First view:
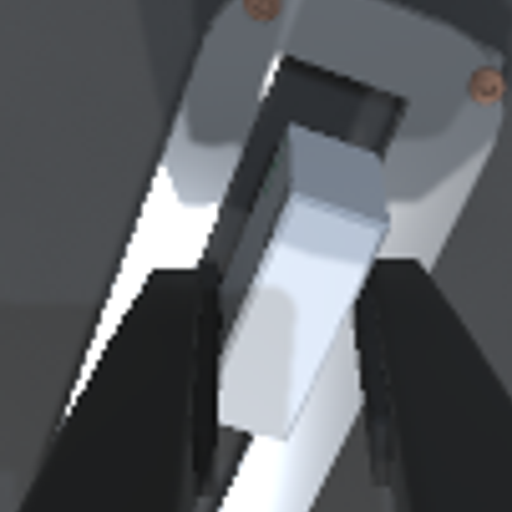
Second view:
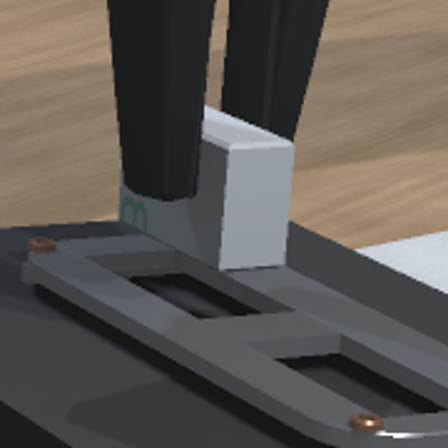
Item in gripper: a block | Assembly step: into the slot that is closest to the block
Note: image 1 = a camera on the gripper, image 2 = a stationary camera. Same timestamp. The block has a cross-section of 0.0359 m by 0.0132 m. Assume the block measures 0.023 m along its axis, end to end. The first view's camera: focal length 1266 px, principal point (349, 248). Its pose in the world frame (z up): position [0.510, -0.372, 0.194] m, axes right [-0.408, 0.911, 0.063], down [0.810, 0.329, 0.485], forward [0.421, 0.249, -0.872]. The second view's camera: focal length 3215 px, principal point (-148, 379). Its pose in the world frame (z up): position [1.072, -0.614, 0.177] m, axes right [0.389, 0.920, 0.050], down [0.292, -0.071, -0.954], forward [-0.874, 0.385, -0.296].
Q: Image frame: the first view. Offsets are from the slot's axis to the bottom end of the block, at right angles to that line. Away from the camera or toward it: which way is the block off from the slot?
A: away
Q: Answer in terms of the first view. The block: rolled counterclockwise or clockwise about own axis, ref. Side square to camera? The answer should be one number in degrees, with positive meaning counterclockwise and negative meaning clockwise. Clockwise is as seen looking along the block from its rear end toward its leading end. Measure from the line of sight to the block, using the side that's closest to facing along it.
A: -22.7
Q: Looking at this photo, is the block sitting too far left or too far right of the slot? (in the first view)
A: It's sitting too far left.
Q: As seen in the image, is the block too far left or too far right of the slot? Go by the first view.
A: Too far left
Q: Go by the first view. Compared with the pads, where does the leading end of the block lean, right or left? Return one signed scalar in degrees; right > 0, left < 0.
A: 0.3
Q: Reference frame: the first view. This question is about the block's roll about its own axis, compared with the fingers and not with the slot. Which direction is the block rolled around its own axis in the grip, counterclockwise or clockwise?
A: Clockwise
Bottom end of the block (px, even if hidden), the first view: (287, 243)
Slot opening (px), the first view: (293, 202)
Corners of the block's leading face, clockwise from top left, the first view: (292, 127), (369, 155), (281, 348), (209, 325)
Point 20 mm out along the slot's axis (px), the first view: (296, 269)
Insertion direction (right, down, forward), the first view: [-0.06, -0.48, 0.87]
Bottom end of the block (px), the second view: (198, 245)
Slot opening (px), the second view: (187, 283)
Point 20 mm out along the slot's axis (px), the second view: (196, 174)
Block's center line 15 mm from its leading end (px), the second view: (205, 163)
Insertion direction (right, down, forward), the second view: [-0.05, 0.95, 0.30]
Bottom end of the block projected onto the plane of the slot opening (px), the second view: (195, 287)
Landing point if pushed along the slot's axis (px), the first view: (286, 218)
